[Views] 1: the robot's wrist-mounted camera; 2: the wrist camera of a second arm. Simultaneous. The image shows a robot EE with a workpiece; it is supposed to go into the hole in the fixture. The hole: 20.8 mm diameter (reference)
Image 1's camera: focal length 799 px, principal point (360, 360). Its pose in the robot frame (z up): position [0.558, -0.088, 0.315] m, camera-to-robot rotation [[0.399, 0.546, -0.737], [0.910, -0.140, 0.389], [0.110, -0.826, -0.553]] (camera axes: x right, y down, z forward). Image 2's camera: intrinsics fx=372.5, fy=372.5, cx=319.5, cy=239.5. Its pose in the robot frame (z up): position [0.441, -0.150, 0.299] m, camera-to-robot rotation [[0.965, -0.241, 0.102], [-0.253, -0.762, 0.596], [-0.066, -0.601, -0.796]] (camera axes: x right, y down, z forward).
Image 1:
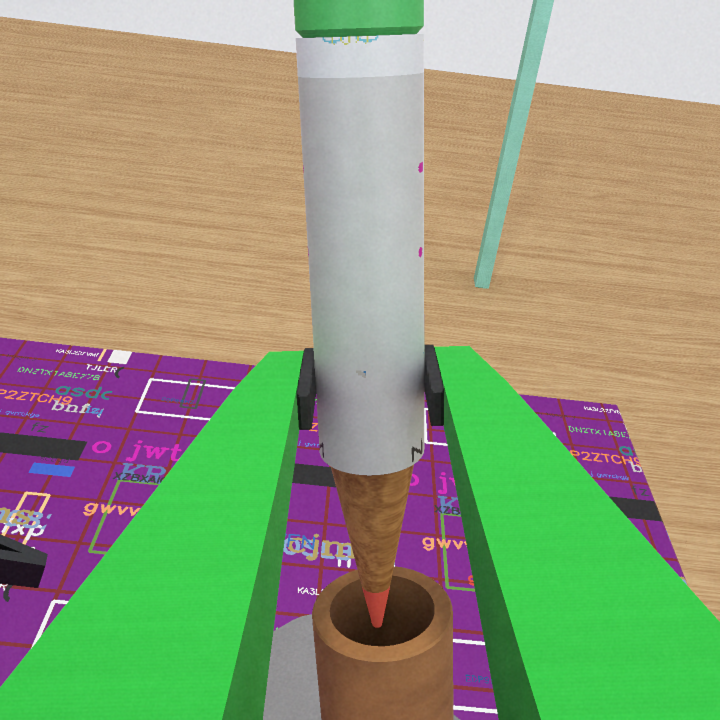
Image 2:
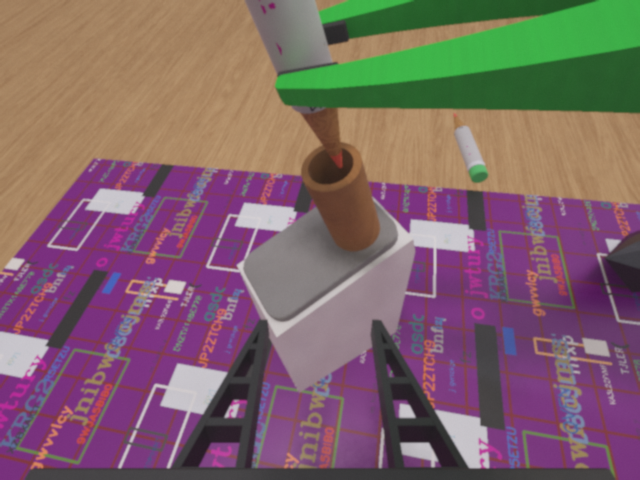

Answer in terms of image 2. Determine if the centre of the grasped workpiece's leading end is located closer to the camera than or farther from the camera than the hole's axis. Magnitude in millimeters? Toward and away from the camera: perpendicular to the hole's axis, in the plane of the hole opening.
Closer, 2.8 mm
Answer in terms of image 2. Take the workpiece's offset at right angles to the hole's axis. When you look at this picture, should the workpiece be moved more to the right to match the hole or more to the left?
left
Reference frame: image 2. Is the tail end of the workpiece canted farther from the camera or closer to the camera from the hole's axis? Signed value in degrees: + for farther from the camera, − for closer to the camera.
1.1
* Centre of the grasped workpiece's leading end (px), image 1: (377, 624)
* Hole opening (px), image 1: (382, 608)
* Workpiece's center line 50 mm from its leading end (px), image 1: (370, 387)
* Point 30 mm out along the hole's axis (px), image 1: (375, 477)
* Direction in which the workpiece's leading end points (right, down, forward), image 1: [0.03, 0.92, 0.38]
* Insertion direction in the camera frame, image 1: [0.05, 0.92, 0.39]
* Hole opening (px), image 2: (330, 165)
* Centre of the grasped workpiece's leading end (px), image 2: (340, 166)
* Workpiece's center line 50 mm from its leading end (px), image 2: (303, 65)
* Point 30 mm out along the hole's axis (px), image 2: (310, 113)
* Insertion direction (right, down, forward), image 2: [0.28, 0.47, 0.84]
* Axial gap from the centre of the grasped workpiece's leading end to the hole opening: 0.2 mm
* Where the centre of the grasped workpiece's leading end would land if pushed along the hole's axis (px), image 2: (340, 166)
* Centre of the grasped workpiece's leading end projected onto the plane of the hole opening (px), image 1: (377, 625)
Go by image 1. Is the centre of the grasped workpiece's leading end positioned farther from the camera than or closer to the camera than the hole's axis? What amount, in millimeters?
Closer, 4.6 mm
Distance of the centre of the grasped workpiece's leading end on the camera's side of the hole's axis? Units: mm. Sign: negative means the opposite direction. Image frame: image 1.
4.6
